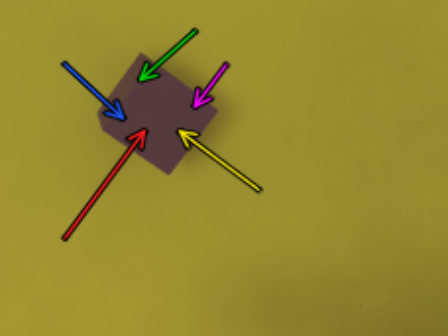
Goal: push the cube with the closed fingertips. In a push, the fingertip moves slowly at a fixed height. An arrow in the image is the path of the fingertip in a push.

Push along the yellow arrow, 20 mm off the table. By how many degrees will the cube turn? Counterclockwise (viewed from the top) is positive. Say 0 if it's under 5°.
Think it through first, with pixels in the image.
The push goes from (259, 190) to (180, 131).
In the image, it goes mostly left.
The center of mass is at (154, 111).
The push's line passes through the center of mass.
Pushing left, through the center of mass, slides it with almost no turn.
Answer: 0
